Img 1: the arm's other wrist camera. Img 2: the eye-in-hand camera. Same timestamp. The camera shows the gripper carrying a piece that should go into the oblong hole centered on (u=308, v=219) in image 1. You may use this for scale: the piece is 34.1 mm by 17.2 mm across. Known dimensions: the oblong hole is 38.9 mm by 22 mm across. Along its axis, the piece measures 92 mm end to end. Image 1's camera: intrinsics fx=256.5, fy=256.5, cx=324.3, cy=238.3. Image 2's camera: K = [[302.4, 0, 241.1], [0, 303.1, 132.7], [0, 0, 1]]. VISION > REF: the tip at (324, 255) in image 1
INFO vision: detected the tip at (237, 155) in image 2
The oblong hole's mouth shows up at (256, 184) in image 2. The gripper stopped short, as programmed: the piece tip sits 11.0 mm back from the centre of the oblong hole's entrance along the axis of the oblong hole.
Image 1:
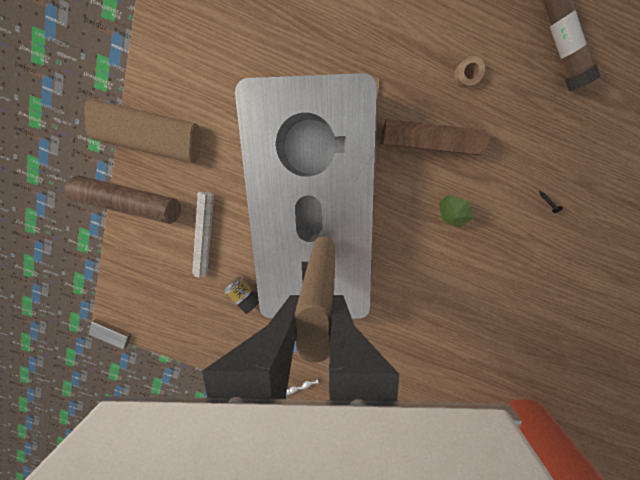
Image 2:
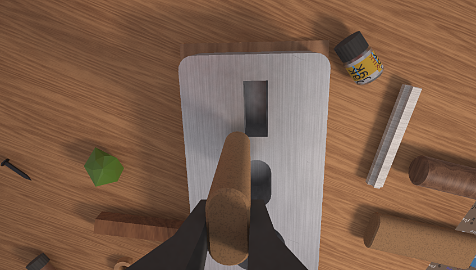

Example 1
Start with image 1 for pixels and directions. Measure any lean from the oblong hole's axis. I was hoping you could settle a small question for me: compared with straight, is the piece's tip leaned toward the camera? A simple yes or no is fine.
Yes

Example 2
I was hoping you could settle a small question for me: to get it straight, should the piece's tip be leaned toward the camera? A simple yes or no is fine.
No

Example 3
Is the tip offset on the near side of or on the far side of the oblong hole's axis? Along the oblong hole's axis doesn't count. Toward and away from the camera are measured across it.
far side

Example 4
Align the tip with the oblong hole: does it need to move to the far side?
no

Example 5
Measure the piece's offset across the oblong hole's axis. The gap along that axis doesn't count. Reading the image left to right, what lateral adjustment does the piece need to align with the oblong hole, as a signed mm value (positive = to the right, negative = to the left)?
-19.4 mm

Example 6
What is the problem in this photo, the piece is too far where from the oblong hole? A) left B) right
B

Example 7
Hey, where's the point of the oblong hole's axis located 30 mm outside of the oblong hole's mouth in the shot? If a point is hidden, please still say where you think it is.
(304, 229)

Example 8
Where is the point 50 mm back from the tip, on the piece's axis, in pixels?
(319, 288)

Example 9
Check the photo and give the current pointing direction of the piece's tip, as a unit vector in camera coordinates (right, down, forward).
[0.06, -0.35, 0.94]

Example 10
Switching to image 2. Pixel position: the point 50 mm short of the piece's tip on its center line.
(233, 185)

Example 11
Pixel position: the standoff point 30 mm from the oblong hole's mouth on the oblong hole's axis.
(256, 205)

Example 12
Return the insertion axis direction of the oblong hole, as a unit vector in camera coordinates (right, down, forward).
[0.04, -0.30, 0.95]

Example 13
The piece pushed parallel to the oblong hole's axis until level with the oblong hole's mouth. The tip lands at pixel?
(238, 149)

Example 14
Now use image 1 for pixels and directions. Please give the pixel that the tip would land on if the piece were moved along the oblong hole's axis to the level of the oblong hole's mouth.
(325, 251)

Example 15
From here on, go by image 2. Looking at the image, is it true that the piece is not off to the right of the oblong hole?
Yes
